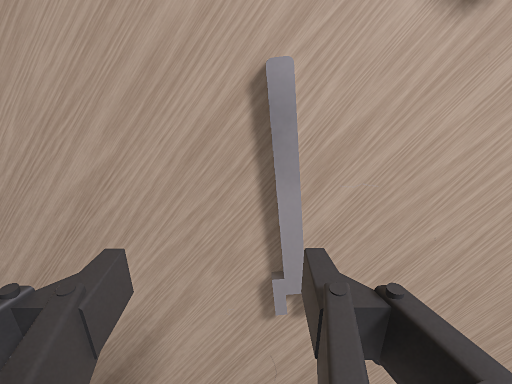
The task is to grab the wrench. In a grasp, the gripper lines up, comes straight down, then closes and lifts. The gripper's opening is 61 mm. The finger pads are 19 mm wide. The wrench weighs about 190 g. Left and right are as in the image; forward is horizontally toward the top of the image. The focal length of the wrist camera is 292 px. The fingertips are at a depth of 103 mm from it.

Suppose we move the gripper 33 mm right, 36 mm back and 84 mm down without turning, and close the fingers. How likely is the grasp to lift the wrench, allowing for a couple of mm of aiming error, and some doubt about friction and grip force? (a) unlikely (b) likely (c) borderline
b
